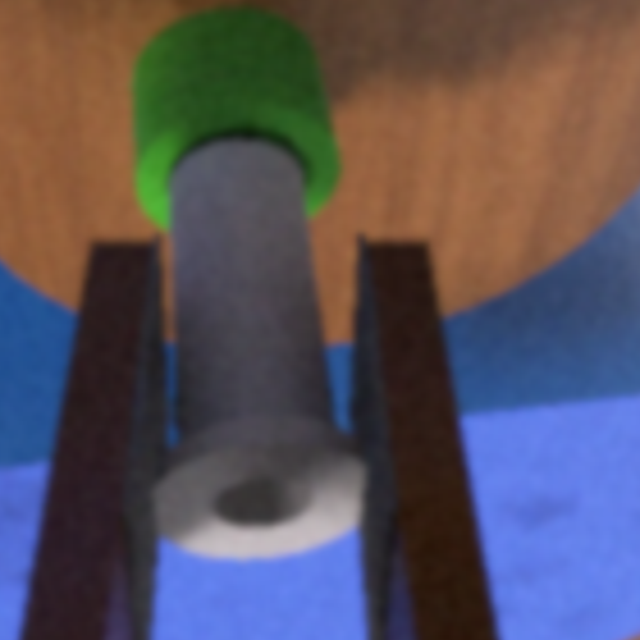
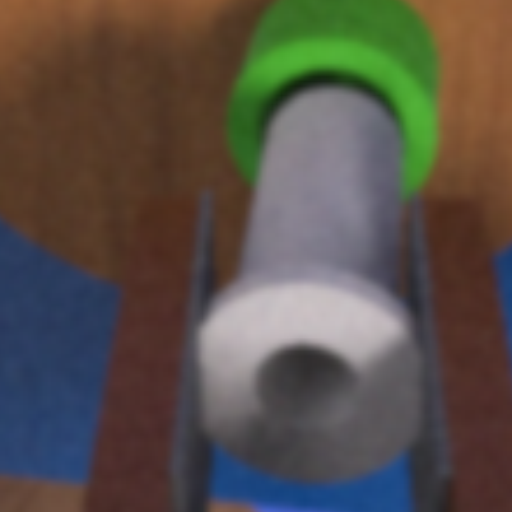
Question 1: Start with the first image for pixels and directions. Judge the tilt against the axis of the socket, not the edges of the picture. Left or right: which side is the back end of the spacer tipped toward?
Left
